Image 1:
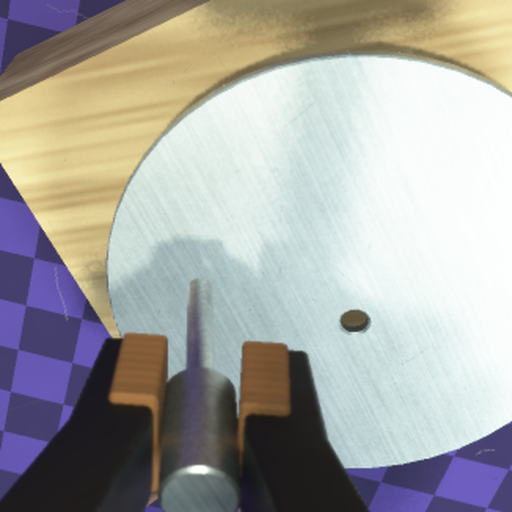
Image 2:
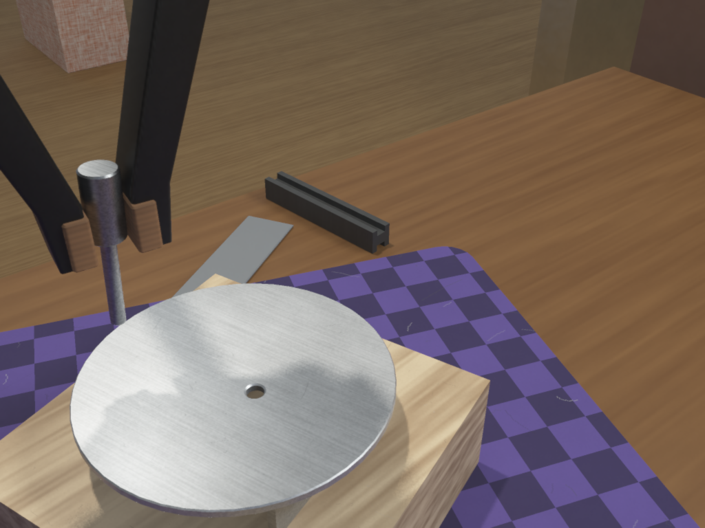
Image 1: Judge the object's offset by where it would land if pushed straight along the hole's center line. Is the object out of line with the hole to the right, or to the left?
left
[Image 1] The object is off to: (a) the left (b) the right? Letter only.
a
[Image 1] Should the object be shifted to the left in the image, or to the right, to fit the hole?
It should be shifted to the right.
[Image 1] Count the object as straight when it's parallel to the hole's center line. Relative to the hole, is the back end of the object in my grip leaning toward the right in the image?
Yes
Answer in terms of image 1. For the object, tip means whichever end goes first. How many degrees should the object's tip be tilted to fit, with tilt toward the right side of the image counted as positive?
4°
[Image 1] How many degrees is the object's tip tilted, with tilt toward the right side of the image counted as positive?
-4°
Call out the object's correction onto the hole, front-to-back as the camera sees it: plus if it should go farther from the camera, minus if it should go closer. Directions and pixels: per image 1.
+25.5 mm
